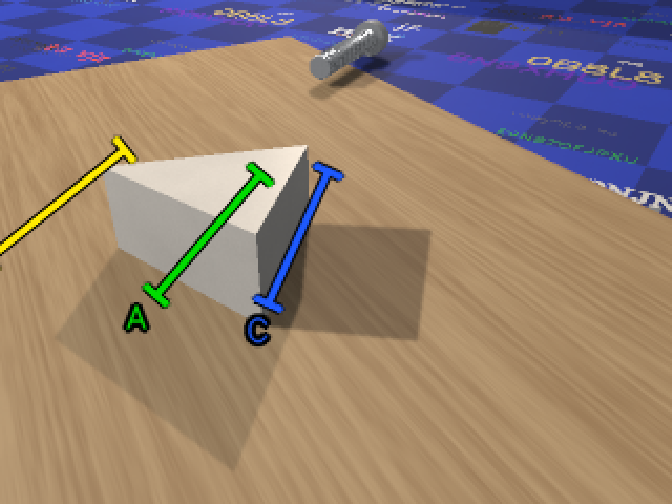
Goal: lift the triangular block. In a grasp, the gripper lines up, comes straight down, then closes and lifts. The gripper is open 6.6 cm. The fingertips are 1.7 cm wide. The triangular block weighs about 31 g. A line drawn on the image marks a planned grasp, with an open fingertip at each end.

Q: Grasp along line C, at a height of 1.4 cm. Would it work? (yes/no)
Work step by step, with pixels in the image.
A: Open fingertips: (268, 303) and (328, 171)
Way in: clear.
The fingers overlap it by 1.2 cm from their tips.
Width at the pads: 4.8 cm
Once gripped, the pads press on it head-on.
Weight: about 31 g
Center of mass: (225, 221), 1.7 cm horizontally from the middle of where it's gripped
The pads can hold that.
Answer: yes
